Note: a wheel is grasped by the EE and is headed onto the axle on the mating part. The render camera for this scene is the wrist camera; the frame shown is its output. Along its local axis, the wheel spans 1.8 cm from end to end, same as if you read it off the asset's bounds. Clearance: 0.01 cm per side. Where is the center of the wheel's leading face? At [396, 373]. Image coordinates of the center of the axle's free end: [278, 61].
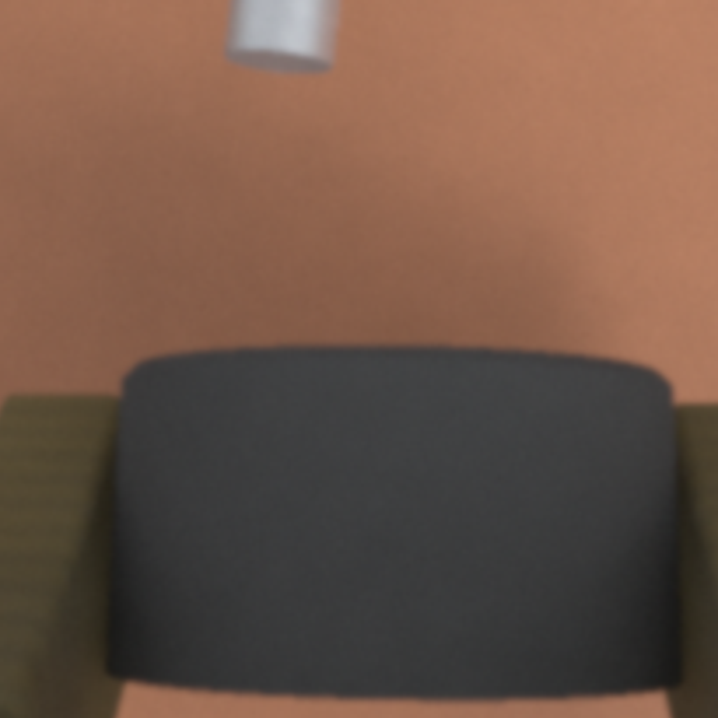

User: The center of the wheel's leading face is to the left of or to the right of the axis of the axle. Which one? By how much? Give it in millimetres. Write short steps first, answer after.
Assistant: Leading end at [396, 373], axle at [278, 61]
Gap along the axis ≈ 19.5 mm
Pushed straight on, it lands at [424, 77]
Its miss has a component of 147.1 px to the right
Scale that way ≈ 14.99 px/mm
Offset = 147.1 / 14.99 = 9.8 mm
Answer: right, 9.8 mm

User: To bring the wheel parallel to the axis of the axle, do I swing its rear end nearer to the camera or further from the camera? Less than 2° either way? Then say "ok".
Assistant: further

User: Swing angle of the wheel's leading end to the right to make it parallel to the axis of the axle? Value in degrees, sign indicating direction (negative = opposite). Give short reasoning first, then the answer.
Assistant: Leading end at [396, 373]
10 mm back along its center line: [394, 534]
If it were straight, that would be at [381, 533]
The difference has a component of 13.2 px to the right
At about 15.89 px/mm, that's 13.2 / 15.89 = 0.8 mm
Its rear end leans asin(0.8 / 10) = 5° that way, so its leading end points to the left
Answer: 5
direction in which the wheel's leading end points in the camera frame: [0.02, -0.96, 0.27]
